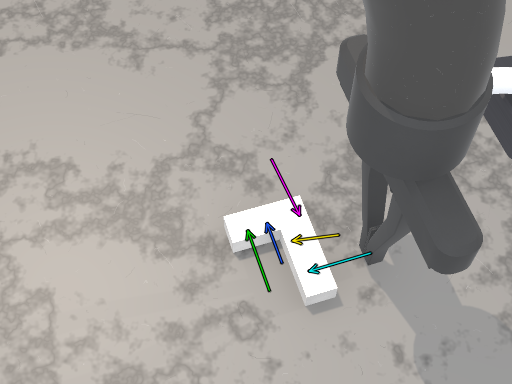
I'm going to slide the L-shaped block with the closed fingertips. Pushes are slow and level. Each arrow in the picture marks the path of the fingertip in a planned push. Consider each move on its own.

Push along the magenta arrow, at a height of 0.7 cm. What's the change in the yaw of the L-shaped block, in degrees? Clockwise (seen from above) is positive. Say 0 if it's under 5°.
14

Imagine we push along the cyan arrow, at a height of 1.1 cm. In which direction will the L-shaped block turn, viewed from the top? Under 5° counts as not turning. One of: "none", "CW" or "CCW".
CW

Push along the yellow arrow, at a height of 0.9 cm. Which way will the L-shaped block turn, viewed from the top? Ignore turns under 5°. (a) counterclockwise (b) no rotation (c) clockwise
b
